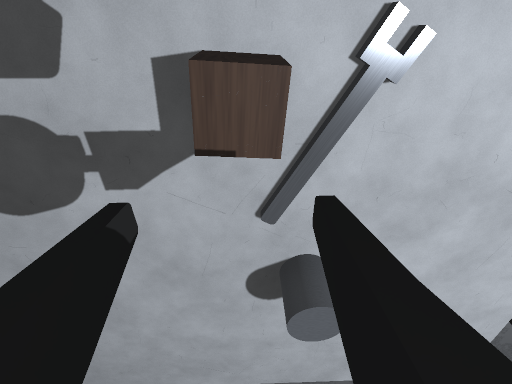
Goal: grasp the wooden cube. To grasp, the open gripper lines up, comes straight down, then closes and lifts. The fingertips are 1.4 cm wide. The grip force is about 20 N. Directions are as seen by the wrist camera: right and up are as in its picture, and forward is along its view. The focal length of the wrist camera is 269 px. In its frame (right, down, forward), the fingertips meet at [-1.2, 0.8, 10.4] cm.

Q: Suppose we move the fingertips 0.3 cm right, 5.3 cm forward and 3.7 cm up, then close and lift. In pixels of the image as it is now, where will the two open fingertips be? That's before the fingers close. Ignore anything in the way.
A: [180, 143] and [298, 140]

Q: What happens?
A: It's held firmly, and lifts cleanly.

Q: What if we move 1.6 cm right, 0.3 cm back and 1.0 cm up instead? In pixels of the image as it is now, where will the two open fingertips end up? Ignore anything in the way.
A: [174, 190] and [357, 184]

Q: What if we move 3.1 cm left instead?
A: [52, 216] and [232, 209]

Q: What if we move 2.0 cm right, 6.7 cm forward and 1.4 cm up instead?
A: [213, 185] and [322, 181]

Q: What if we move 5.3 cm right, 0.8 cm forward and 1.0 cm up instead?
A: [272, 190] and [436, 185]

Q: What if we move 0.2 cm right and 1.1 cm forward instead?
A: [150, 213] and [312, 207]

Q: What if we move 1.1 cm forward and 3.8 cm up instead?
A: [146, 123] and [308, 119]

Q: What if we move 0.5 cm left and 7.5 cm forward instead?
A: [177, 205] and [281, 202]
